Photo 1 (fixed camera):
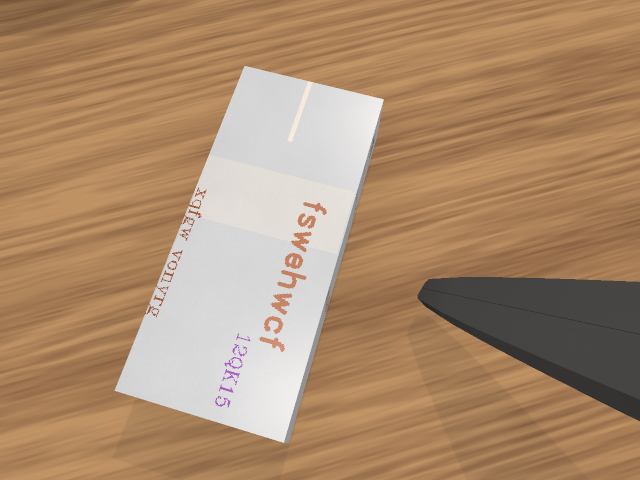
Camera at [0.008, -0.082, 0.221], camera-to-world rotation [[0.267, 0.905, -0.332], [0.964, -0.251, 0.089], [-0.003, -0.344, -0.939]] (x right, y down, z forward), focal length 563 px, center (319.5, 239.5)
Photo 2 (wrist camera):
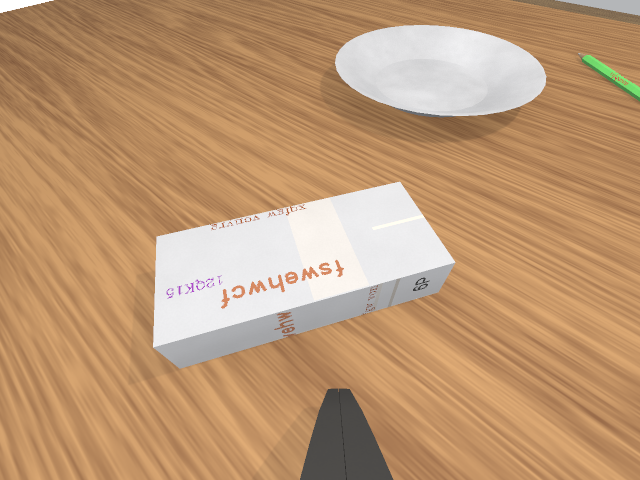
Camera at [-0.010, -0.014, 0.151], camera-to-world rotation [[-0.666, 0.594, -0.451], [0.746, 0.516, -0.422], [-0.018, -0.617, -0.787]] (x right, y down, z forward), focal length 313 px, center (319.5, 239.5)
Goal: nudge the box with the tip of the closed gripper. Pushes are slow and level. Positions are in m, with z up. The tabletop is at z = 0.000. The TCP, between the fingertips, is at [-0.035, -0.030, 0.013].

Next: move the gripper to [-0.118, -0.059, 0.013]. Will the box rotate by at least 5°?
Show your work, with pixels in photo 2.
The push goes from [338, 393] to [393, 235].
In photo 2, it goes mostly up.
The center of mass is at [301, 265].
The push's line passes right of the center of mass.
Pushing up, right of the center of mass, turns it counterclockwise.
Answer: Yes.

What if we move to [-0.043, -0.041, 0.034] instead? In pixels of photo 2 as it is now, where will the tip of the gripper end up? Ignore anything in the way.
[331, 341]
